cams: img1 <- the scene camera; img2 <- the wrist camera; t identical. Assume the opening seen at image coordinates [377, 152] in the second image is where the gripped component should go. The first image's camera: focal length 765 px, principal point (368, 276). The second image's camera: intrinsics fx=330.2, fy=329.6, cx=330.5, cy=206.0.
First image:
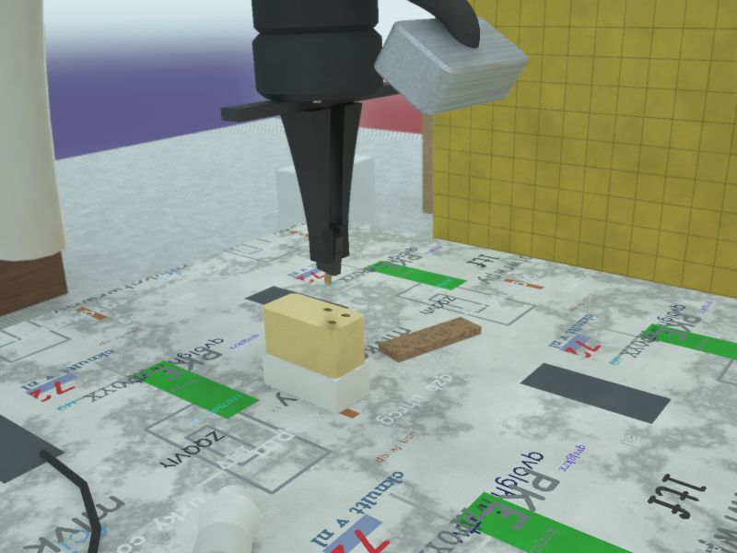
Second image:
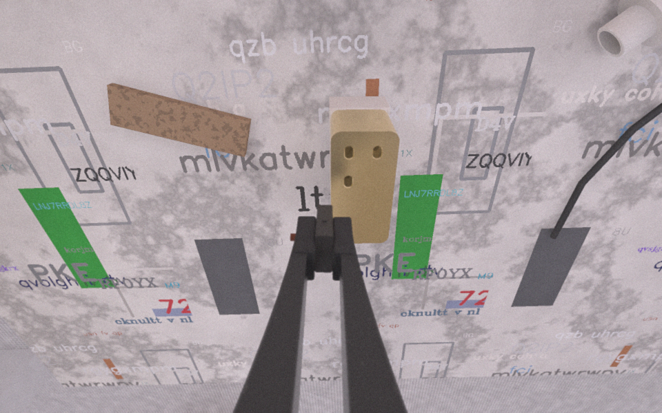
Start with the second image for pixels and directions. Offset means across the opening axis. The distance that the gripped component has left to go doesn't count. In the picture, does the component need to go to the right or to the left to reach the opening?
It needs to go to the right.
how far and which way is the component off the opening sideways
23.7 mm left
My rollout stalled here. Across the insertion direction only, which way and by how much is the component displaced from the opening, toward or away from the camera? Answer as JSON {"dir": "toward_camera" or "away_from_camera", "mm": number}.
{"dir": "away_from_camera", "mm": 18.7}
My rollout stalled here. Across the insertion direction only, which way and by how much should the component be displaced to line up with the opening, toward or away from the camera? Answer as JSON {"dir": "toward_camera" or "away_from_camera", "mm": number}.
{"dir": "toward_camera", "mm": 18.7}
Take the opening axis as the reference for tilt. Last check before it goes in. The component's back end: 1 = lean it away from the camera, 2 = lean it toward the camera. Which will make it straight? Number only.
1
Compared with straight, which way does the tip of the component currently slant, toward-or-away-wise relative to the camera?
Away from the camera
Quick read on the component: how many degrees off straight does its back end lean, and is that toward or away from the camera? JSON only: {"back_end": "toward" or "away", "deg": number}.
{"back_end": "toward", "deg": 7}
